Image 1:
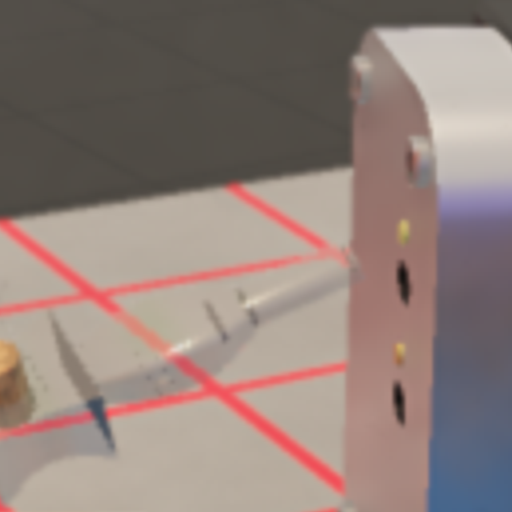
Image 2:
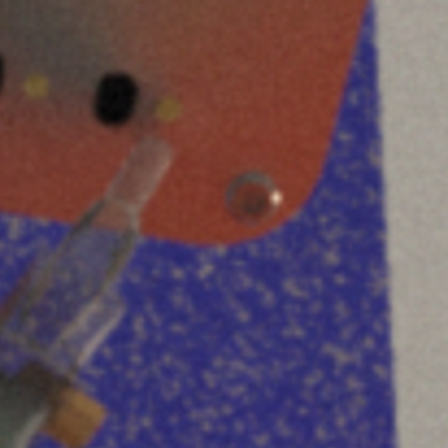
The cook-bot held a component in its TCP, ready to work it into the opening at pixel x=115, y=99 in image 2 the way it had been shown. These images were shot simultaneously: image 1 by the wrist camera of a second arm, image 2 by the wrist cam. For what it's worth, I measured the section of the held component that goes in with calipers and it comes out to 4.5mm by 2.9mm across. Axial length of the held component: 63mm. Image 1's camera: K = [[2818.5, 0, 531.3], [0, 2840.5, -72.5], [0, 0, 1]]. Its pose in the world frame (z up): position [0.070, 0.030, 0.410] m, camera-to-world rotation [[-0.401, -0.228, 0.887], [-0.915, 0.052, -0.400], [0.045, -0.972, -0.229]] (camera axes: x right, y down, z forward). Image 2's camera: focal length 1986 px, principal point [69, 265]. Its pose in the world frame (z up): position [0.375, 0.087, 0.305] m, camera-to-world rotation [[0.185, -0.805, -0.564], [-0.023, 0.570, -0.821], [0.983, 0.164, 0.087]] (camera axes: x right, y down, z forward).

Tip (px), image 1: [351, 259]
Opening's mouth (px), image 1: [403, 282]
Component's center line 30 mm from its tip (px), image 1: [35, 402]
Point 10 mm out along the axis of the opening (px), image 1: [293, 288]
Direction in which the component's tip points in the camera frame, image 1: [0.87, -0.36, 0.35]
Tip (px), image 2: [150, 157]
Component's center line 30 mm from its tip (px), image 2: [25, 361]
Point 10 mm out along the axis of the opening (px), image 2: [118, 144]
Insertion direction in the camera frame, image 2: [-0.01, -0.44, 0.90]
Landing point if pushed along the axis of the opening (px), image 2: [147, 133]
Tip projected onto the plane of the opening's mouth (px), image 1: [411, 257]

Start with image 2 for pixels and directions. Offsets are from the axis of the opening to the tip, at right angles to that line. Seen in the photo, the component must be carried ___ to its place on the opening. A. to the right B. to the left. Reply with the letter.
B

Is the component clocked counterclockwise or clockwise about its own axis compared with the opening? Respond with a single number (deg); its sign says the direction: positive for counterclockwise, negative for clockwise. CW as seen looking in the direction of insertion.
-20

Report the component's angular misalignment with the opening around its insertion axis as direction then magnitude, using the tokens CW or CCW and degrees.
CW 20

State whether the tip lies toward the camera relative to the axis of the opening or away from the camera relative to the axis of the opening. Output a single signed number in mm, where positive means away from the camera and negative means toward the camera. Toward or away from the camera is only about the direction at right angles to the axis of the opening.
3.4

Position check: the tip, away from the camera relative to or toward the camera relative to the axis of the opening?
Away

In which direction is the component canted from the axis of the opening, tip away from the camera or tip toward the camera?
Toward

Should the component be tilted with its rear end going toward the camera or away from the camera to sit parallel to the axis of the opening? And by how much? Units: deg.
Toward, 6 degrees

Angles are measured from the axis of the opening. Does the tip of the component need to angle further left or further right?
Further left

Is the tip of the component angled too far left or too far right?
Too far right

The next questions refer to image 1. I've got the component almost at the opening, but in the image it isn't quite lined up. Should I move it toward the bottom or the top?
bottom

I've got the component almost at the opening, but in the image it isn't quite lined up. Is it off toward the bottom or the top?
top
